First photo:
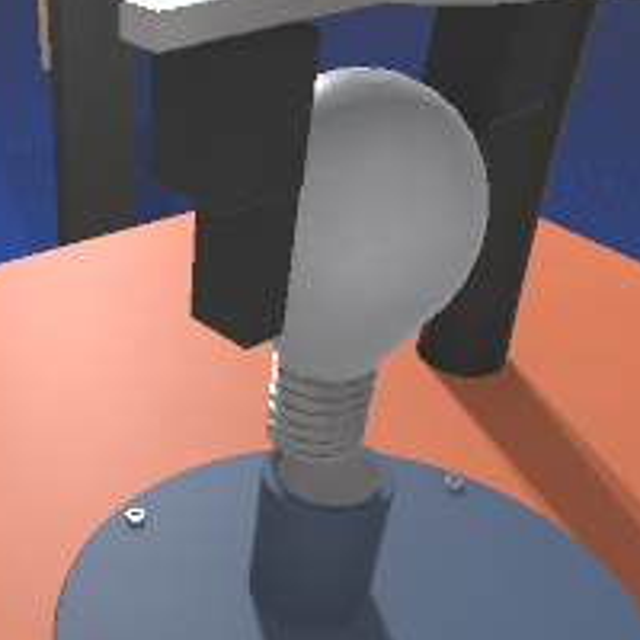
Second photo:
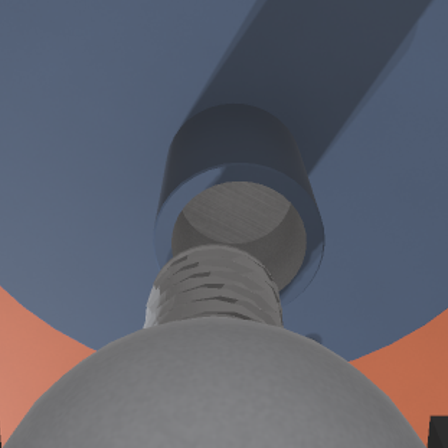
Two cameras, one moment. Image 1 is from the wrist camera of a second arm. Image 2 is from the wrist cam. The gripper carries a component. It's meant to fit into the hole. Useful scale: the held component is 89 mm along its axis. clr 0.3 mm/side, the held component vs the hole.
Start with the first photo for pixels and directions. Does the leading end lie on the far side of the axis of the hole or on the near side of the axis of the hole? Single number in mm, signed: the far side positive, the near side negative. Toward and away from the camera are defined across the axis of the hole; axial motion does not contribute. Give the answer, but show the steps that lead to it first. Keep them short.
The first photo: leading end at (313, 435), hole at (328, 472)
The second photo: leading end at (214, 299), hole at (238, 244)
Let g be the gap along the axis, d the offset away from the first photo's camera, and s the offset to the right in the first photo
s ≈ -5.2 mm
In the first photo it looks 8.8 mm out along the axis: 0.8 g + 0.6 d + 0.01 s = 8.8
In the second photo it looks -5.6 mm across the axis (right is positive): -0.84 d - 0.55 s = -5.6
Solving: g = 3.5 mm, d = 10.1 mm
So: 10.1
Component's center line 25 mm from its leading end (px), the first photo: (327, 352)
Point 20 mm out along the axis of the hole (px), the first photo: (340, 407)
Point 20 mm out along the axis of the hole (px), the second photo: (242, 298)
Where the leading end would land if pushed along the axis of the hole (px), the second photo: (214, 290)
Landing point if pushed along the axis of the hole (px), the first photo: (312, 446)
